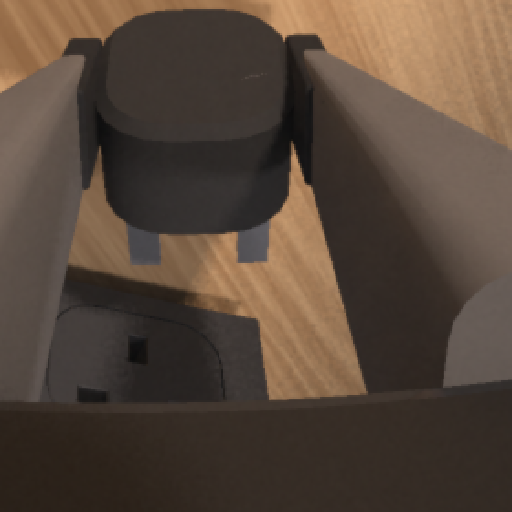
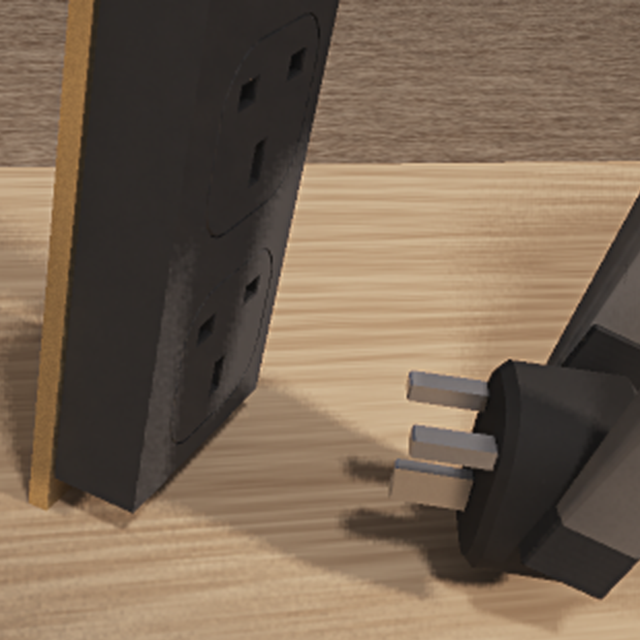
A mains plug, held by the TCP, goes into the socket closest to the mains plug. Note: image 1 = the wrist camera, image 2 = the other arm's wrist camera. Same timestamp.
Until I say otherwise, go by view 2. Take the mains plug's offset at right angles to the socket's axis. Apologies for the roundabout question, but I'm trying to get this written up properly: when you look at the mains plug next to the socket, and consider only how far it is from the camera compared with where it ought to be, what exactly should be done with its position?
Move it closer to the camera
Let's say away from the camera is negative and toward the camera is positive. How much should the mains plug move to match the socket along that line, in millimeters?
+4.3 mm
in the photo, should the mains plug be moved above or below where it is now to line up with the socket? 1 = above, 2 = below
1
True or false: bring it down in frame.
False
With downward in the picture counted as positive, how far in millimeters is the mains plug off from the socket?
+6.6 mm
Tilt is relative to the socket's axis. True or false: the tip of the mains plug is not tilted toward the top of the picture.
True
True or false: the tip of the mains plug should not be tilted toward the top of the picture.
False
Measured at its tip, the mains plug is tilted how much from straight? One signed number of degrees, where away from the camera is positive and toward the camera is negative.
-16.7°
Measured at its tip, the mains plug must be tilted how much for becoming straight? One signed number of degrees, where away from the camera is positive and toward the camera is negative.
+16.7°
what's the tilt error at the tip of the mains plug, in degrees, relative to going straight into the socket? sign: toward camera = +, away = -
+16.7°
